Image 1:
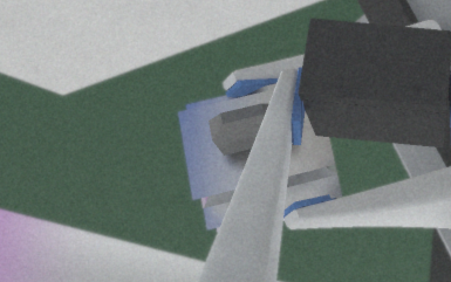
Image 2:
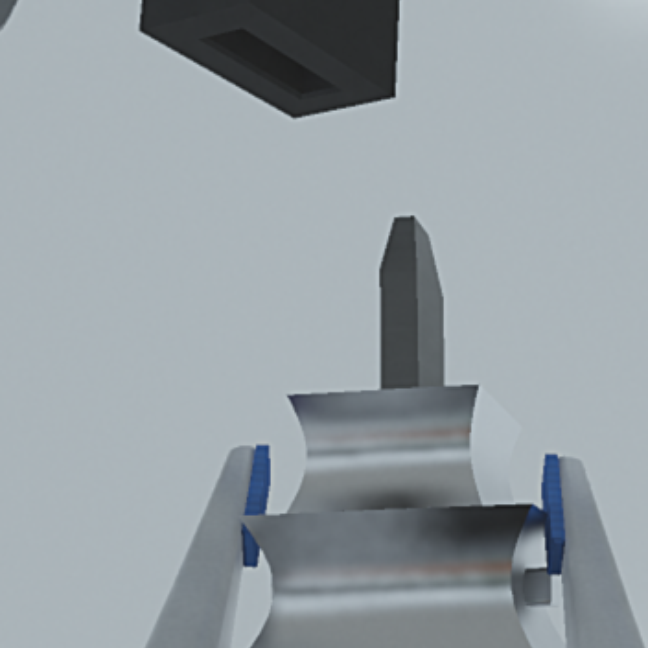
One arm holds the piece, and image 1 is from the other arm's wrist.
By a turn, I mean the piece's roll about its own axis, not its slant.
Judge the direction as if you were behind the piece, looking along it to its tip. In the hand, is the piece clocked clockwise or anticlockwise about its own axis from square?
anticlockwise
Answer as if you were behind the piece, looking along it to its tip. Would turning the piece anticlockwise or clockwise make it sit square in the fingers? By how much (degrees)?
13° clockwise
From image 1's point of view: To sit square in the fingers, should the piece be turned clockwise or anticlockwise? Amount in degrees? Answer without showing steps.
13° anticlockwise
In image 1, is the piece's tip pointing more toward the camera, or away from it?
toward
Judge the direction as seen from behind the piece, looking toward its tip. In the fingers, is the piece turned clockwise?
no
